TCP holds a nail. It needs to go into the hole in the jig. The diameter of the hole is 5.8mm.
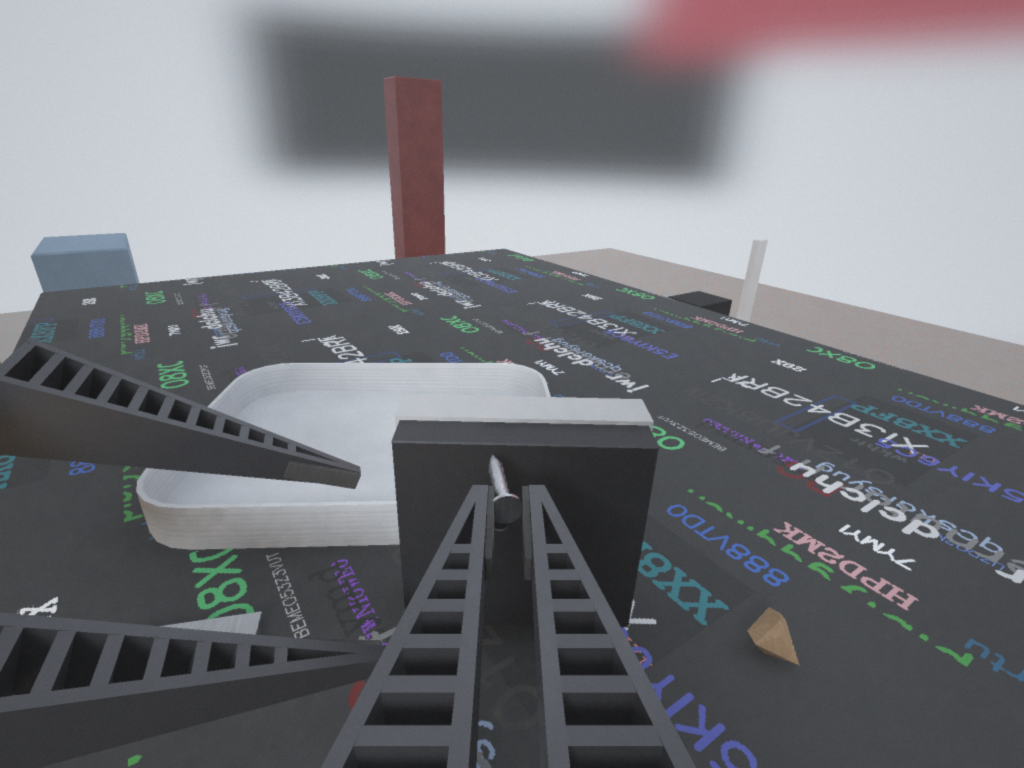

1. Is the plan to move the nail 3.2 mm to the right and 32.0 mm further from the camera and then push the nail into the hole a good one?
Not yet. Tilt the nail's rear end 9° to the left, pivoting on its tip. Then make that move, and push it straight in.
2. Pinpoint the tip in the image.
(492, 455)
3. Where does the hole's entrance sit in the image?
(499, 523)
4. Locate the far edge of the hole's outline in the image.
(499, 530)
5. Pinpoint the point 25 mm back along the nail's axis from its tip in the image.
(504, 504)
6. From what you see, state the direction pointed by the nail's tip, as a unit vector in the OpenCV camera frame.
[-0.16, -0.43, 0.89]
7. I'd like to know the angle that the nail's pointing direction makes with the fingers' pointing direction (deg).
9°
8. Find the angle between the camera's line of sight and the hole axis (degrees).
39°
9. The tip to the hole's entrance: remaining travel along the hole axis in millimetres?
6.1 mm
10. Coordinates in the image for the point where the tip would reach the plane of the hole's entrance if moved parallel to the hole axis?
(493, 445)
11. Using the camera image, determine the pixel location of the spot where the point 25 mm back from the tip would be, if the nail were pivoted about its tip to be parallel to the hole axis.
(490, 504)
